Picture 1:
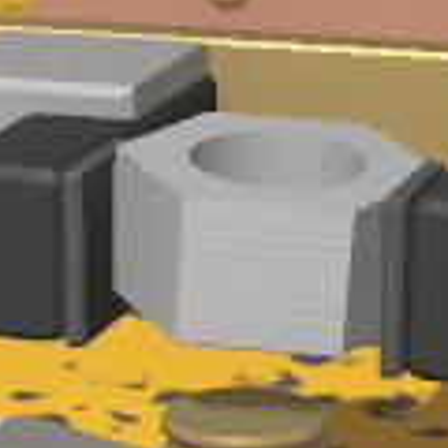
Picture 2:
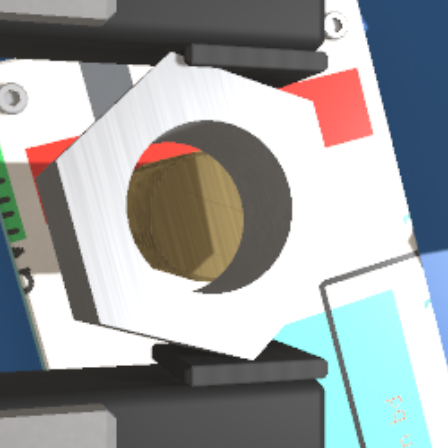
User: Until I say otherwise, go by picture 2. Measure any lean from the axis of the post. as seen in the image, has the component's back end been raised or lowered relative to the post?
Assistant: it's been raised.

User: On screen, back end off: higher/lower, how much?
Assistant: Higher, 5°

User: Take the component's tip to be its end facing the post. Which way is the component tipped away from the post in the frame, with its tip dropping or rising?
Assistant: dropping

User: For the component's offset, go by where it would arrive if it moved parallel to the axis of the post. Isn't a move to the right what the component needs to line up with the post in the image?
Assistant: Yes

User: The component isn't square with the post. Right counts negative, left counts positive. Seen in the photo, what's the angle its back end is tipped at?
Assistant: -3°

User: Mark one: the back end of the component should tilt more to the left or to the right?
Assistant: left
